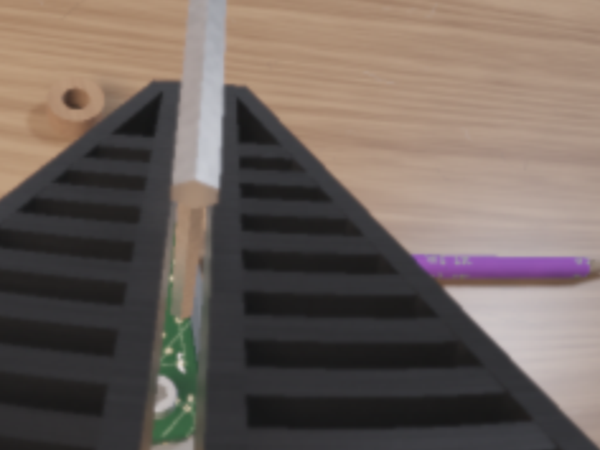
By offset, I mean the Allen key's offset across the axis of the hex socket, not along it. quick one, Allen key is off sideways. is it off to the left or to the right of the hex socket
to the right

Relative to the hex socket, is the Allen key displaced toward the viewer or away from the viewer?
Away from the viewer

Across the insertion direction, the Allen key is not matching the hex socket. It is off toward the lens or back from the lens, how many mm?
Back from the lens, 4.9 mm.

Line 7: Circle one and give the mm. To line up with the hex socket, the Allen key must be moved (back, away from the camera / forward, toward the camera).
Forward, toward the camera, 4.9 mm
